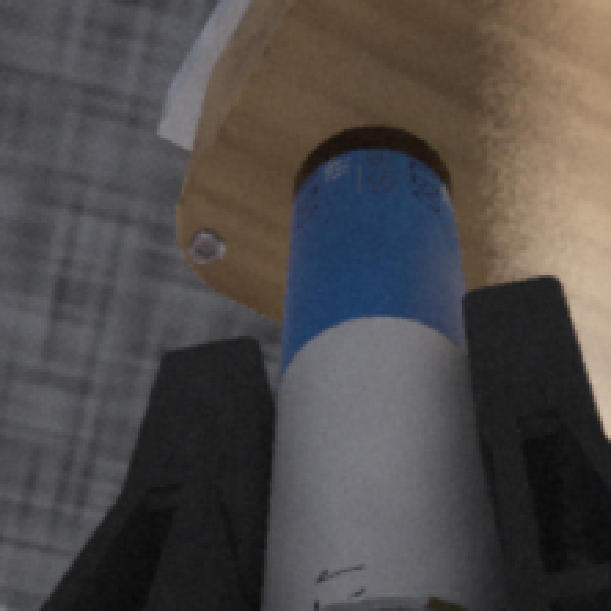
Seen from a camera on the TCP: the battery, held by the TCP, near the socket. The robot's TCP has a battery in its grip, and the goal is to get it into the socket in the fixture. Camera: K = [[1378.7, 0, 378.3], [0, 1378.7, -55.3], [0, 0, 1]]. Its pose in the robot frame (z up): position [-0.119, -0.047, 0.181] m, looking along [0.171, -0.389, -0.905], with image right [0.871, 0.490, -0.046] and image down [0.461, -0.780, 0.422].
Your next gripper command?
It's lined up and straight, so slide it straight in.
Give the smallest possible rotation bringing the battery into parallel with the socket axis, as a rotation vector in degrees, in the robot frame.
[0, 0, 0]
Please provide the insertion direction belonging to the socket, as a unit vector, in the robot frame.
[0.00, -0.14, -0.99]
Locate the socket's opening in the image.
[373, 198]
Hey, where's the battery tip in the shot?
[372, 221]
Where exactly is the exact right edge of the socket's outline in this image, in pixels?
[453, 195]
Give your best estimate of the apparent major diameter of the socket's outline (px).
161 px
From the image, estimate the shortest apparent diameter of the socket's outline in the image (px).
143 px
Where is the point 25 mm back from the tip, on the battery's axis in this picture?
[377, 353]
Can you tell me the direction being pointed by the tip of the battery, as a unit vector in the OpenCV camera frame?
[-0.02, -0.31, 0.95]
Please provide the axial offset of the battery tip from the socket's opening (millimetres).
5.5 mm
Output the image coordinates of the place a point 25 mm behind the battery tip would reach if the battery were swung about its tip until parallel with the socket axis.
[377, 353]
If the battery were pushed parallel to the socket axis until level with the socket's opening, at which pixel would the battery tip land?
[372, 197]
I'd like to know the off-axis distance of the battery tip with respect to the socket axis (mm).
0.2 mm
